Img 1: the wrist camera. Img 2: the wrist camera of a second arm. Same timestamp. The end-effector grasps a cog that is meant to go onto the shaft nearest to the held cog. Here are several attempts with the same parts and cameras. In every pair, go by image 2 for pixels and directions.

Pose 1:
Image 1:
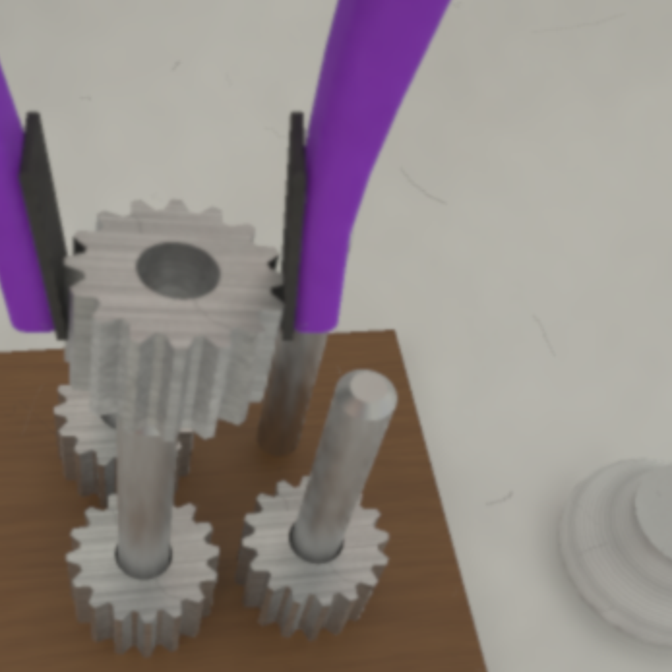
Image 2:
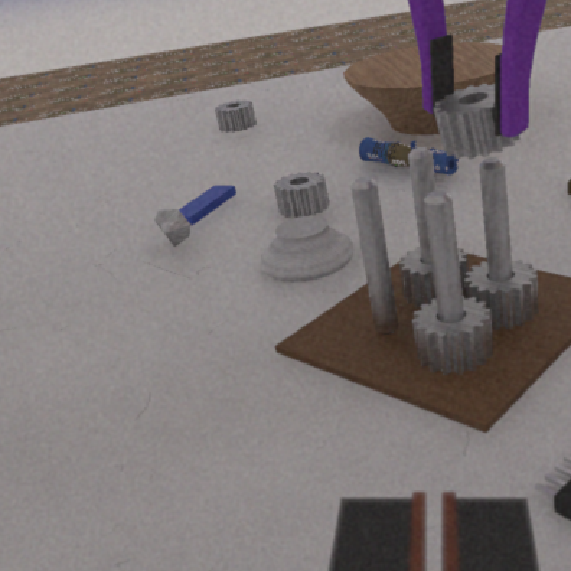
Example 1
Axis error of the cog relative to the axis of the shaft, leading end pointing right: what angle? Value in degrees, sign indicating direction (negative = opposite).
+7

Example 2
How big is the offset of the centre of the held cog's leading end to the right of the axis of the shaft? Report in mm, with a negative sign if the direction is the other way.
-2.8

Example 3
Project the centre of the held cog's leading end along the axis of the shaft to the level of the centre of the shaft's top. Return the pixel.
[484, 160]

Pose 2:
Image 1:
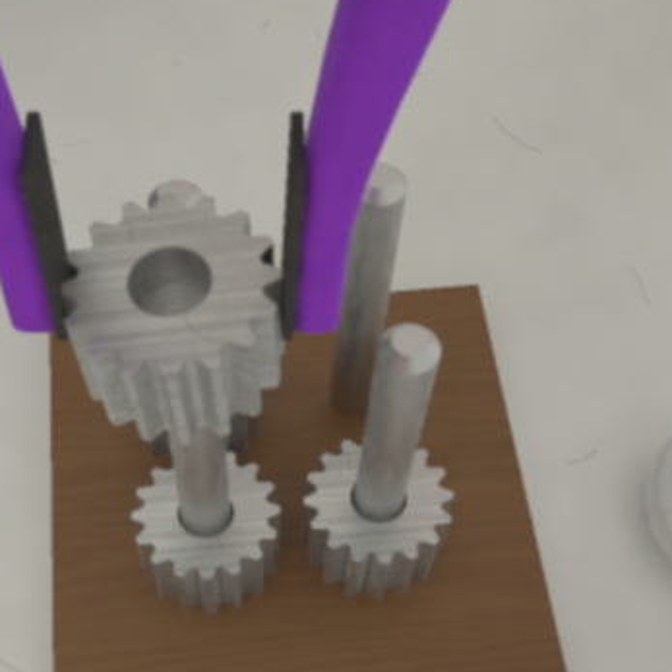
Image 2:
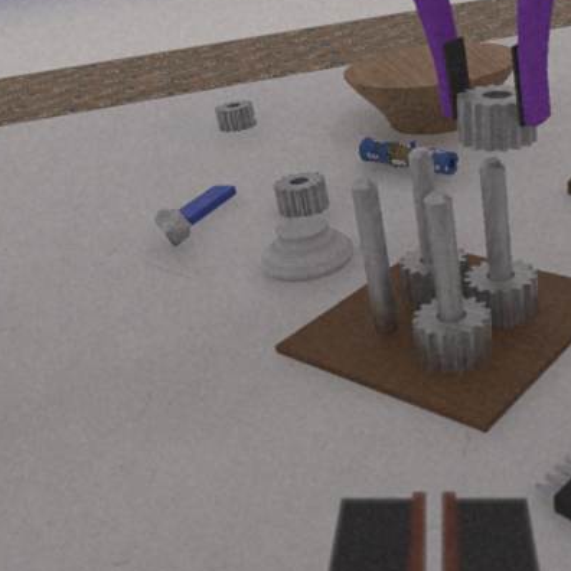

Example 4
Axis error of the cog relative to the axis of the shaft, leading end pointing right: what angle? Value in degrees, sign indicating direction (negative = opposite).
-3

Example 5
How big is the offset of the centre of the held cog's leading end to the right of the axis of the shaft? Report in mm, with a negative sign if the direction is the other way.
+2.8

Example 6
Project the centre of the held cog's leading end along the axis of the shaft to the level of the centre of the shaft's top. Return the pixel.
[498, 156]

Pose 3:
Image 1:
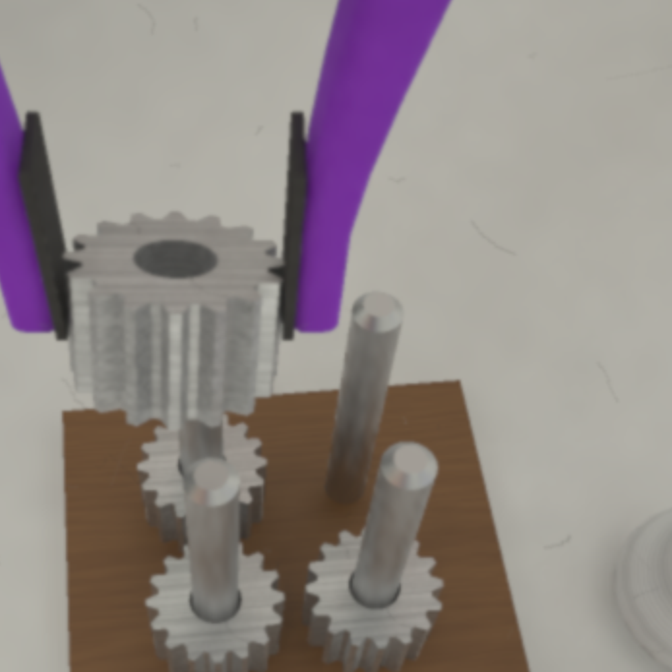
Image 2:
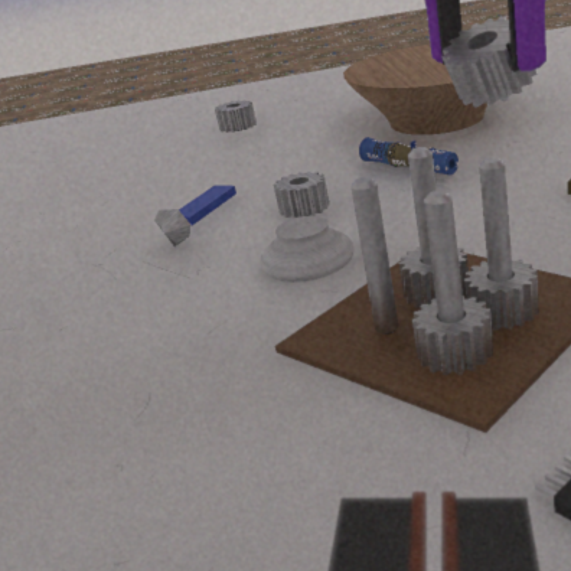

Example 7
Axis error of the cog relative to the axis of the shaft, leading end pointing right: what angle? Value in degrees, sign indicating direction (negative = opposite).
+15

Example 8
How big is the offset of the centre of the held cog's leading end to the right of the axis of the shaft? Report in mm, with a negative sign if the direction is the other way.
+4.4

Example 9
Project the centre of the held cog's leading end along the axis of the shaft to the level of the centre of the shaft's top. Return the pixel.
[503, 161]

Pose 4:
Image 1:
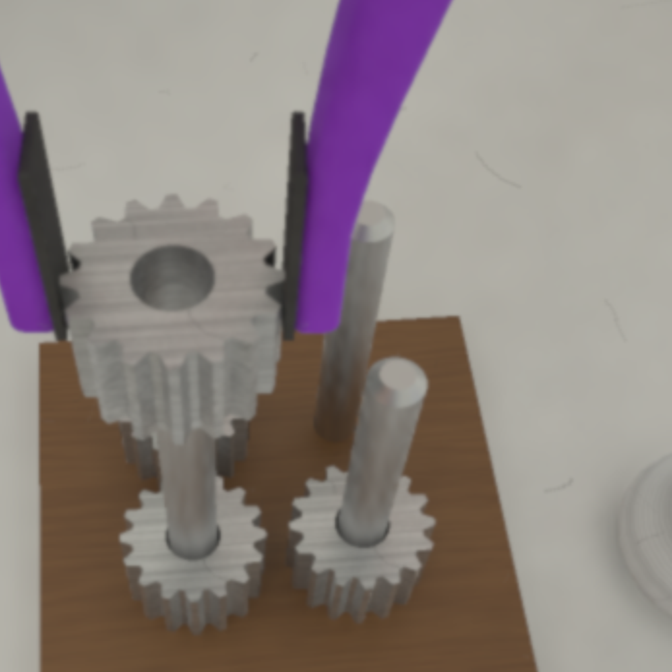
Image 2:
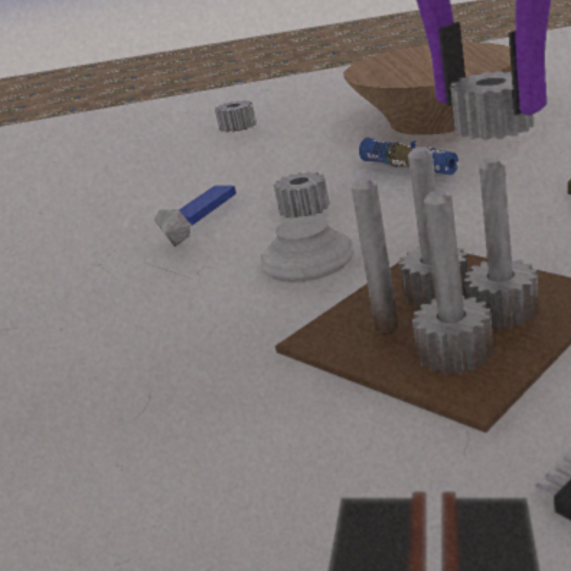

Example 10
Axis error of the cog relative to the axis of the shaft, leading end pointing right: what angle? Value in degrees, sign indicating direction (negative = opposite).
0

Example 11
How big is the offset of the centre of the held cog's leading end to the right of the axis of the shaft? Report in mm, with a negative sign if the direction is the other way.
+2.1

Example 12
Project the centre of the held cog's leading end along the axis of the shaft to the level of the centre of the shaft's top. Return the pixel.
[496, 157]

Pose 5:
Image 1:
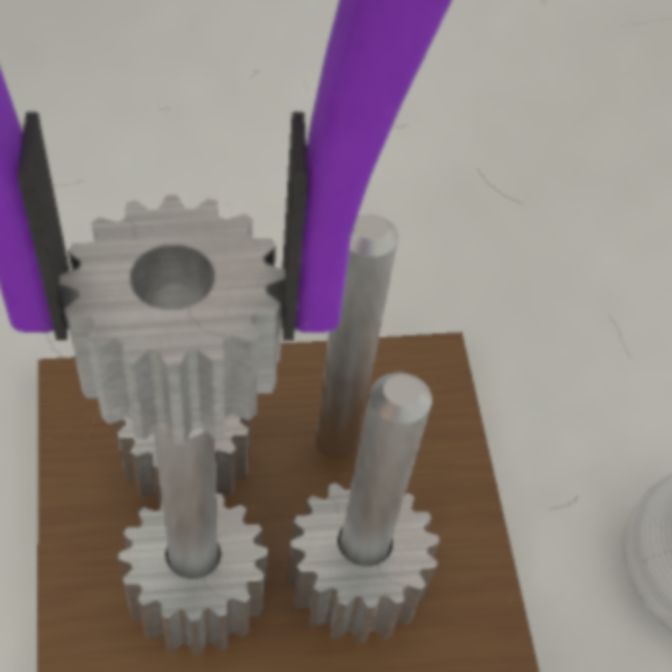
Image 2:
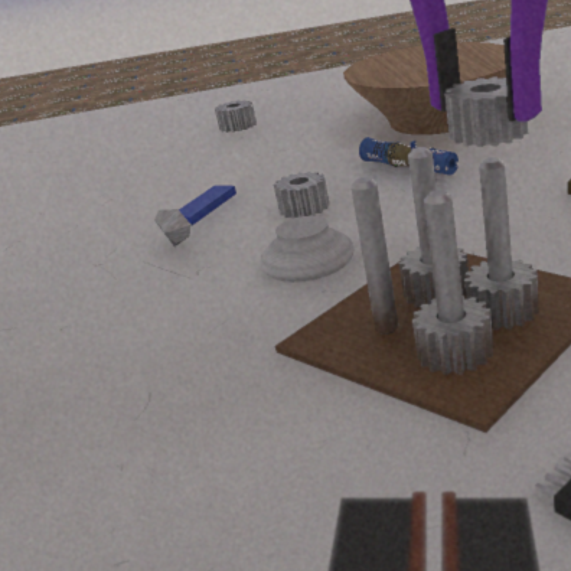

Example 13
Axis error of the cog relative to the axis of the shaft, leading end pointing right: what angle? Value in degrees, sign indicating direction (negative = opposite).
0

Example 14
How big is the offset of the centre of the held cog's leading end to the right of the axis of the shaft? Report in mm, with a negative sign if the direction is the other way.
-0.1

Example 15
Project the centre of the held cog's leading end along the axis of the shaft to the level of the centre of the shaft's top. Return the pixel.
[491, 160]

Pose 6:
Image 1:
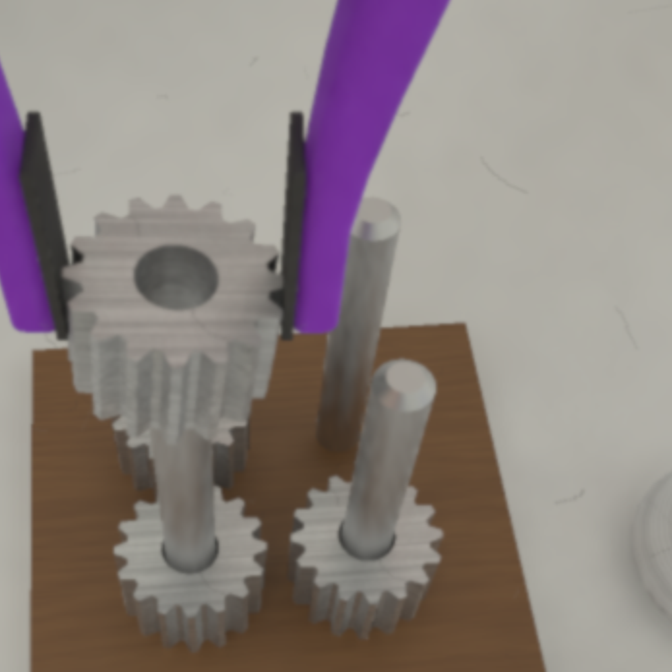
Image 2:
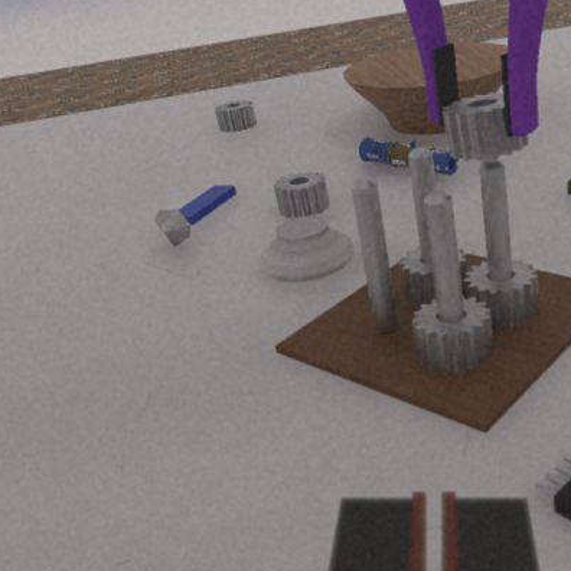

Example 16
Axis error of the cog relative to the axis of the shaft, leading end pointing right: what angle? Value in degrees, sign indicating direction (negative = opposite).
+4

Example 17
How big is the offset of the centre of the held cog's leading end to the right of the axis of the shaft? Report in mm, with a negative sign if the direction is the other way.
-0.5

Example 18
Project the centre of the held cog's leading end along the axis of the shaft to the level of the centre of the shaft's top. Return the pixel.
[490, 161]
